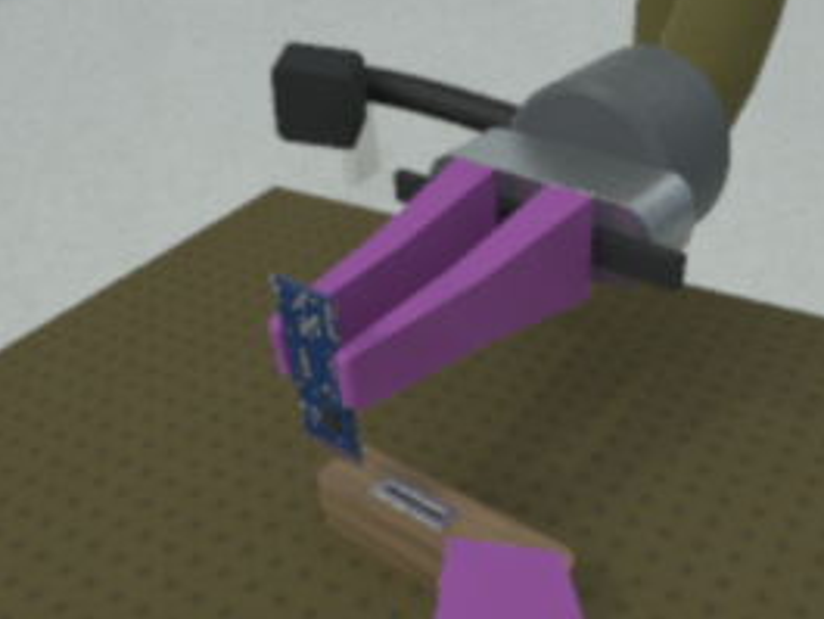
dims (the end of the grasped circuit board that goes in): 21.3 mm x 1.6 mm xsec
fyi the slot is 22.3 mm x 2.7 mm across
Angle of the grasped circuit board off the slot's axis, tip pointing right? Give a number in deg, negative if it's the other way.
0

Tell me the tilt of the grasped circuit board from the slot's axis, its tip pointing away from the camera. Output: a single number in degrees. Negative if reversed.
0

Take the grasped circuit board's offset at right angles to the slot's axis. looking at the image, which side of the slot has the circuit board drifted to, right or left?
left

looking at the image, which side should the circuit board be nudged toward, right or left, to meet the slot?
right

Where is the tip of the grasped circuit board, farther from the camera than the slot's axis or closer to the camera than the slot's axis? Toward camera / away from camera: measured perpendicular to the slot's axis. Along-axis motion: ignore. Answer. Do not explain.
farther

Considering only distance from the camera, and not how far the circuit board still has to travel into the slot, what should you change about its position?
Move it closer to the camera
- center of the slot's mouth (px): (414, 500)
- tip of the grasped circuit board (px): (336, 453)
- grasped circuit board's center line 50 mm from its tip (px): (304, 307)
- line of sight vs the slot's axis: 46°
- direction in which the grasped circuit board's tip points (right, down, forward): [0.04, 0.72, 0.69]
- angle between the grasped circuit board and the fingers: 90°
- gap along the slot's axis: 16 mm
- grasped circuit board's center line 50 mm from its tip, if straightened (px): (304, 307)
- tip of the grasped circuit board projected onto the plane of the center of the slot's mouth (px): (344, 491)
